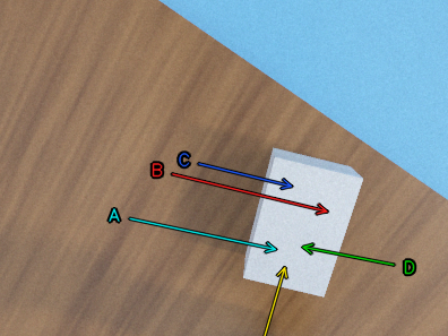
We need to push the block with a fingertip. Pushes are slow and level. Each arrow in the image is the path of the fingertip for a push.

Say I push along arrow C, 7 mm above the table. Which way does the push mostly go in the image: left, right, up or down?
right

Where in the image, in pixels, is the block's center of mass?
(298, 220)

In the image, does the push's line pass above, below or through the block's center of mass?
Above it

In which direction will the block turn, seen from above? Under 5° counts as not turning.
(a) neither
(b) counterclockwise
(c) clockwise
c
